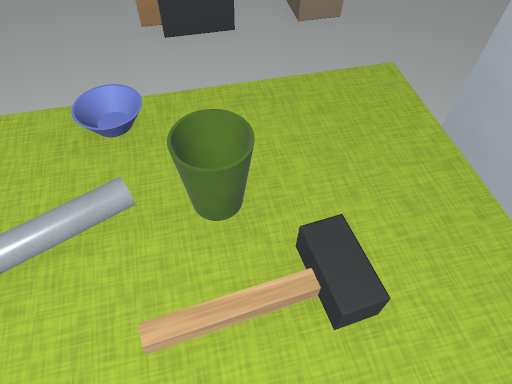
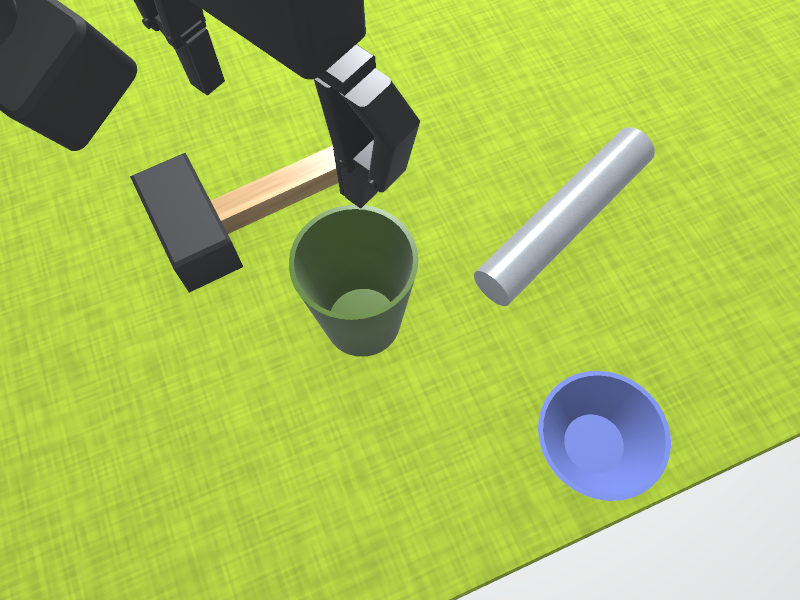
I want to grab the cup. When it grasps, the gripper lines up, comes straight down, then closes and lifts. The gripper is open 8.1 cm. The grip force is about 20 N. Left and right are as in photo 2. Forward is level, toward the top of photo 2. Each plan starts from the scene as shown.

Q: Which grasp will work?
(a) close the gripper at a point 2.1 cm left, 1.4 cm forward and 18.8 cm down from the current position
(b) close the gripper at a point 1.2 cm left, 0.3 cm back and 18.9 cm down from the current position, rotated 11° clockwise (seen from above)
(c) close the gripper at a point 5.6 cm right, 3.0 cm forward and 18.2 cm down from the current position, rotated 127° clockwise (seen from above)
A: (c)
